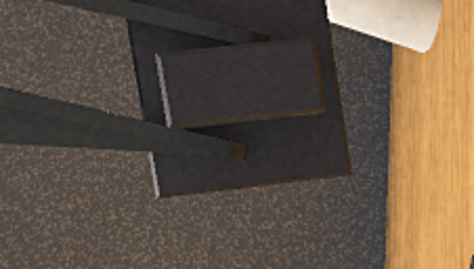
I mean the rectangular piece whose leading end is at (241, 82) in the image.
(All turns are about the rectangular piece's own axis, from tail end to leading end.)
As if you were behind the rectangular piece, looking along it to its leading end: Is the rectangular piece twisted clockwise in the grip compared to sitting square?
Yes
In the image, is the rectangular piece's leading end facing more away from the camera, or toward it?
Toward
